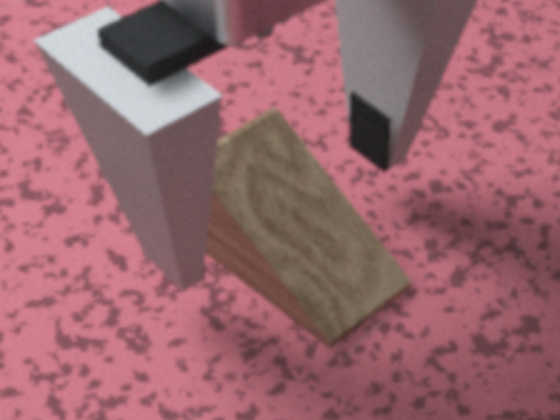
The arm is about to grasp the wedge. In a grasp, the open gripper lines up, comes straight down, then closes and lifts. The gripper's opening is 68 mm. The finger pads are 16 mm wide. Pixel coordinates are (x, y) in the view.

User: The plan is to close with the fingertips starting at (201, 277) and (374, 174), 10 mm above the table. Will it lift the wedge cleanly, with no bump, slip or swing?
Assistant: Yes.
